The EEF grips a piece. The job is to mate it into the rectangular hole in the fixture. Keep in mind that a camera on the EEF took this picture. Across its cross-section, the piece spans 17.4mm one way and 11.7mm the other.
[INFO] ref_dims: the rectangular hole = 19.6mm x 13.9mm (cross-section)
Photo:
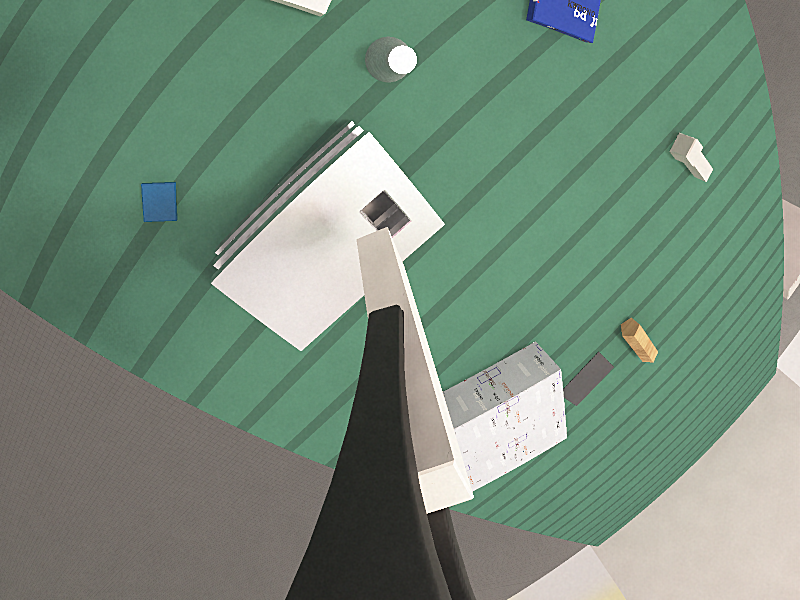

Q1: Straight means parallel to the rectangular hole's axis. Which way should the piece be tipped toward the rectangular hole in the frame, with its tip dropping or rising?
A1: dropping
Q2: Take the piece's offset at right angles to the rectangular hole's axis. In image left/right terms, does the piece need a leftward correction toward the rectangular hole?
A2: No
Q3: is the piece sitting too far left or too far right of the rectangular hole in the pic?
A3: too far left
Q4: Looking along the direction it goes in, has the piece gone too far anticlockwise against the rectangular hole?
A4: No
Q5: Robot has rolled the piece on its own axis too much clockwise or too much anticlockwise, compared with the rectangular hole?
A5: clockwise
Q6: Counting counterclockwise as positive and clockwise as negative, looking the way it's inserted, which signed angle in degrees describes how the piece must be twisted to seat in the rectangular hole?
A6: 17°
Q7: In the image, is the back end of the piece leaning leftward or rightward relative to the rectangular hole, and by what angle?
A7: Leftward, 9°
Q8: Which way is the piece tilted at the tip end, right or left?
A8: Right
